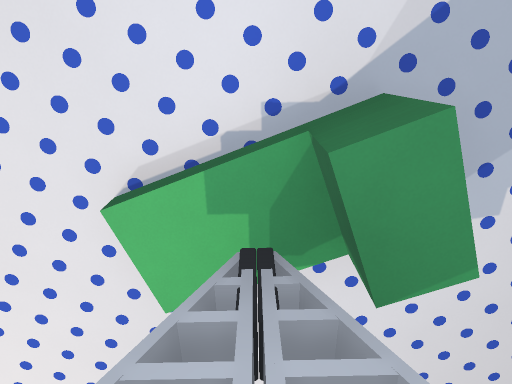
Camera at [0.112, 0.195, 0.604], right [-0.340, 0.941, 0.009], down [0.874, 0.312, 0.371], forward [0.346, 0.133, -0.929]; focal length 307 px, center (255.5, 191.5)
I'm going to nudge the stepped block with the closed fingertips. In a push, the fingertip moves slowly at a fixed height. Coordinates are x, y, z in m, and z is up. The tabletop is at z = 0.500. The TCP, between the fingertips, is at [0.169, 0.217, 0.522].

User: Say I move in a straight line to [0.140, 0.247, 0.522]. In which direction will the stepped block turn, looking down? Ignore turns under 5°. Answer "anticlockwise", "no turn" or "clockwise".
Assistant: anticlockwise

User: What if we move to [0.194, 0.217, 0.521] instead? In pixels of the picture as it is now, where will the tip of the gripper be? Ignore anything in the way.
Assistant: [232, 329]
